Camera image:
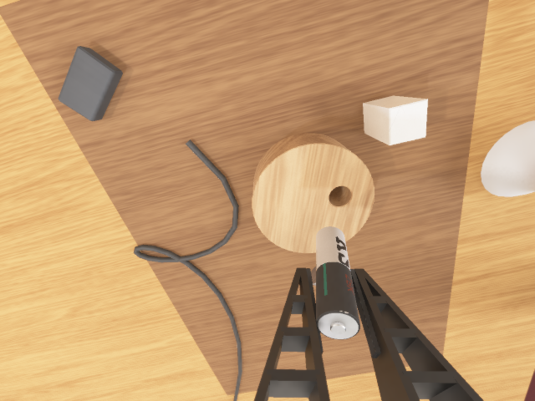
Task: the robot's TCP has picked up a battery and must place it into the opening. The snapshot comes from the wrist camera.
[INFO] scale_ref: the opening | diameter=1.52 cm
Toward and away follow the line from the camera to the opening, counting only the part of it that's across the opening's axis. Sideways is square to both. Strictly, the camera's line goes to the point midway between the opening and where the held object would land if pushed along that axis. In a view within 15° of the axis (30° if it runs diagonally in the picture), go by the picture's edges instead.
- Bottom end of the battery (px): [330, 237]
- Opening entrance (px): [340, 196]
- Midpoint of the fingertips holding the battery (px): [329, 271]
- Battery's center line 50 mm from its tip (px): [337, 326]
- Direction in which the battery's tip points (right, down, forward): [0.18, -0.45, 0.88]
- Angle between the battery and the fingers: 15°
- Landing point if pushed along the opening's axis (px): [313, 200]

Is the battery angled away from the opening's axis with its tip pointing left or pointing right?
Right

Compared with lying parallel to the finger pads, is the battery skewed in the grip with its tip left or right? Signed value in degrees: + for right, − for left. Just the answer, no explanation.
+10

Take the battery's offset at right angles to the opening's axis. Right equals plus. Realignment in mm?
17 mm

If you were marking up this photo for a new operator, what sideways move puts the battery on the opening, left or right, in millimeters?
Right, 17 mm
